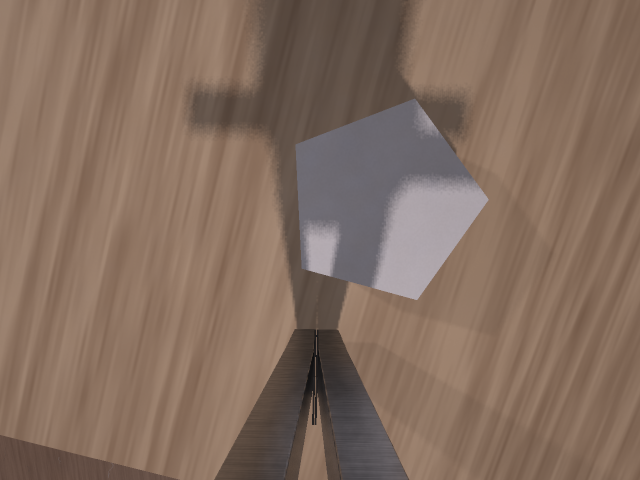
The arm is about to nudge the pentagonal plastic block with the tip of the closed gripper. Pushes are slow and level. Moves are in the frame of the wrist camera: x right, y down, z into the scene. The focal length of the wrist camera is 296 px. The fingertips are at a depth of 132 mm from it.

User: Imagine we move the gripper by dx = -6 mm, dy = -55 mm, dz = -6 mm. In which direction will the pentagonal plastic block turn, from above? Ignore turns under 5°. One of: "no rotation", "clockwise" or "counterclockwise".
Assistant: clockwise
